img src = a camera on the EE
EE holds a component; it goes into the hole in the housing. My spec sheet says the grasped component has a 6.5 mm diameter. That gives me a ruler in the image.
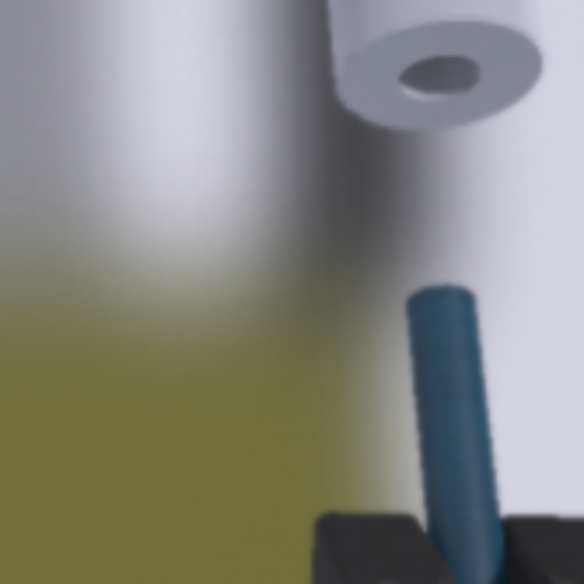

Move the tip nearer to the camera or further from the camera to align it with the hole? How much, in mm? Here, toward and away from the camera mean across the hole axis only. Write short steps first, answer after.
Tip at [440, 297], hole at [440, 78]
Gap along the axis ≈ 20.5 mm
Pushed straight in, it lands at [421, 113]
Its miss has a component of 32.6 px further from the camera
Scale that way ≈ 5.43 px/mm
Offset = 32.6 / 5.43 = 6.0 mm
=> Nearer, 6.0 mm
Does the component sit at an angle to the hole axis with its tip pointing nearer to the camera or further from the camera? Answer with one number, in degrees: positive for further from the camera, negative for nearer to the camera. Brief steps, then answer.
If it were straight, the component would be seen about 65° from end-on
It's seen about 65° from end-on
Its rear end leans 65 - 65 = 0°
=> 0
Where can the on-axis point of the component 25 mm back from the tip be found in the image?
[466, 552]
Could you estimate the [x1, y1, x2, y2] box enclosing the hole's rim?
[398, 55, 481, 100]
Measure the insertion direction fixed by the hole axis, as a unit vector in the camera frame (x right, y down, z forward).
[0.03, -0.90, 0.43]
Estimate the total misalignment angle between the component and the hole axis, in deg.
0°
